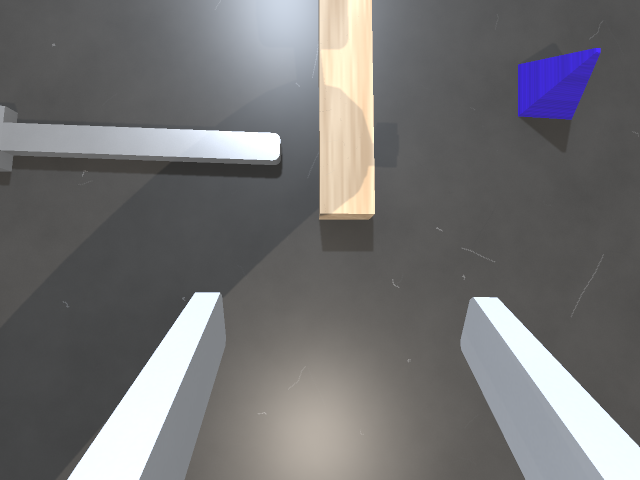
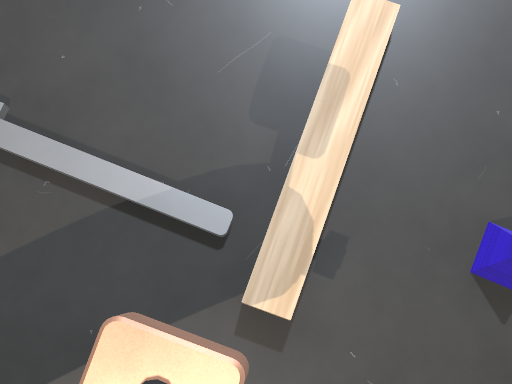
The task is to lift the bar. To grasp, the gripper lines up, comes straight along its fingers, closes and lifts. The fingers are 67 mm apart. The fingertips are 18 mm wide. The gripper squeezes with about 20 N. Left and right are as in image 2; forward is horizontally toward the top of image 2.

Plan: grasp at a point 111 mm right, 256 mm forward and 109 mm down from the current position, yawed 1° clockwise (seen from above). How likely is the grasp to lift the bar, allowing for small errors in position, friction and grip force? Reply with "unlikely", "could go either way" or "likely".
unlikely
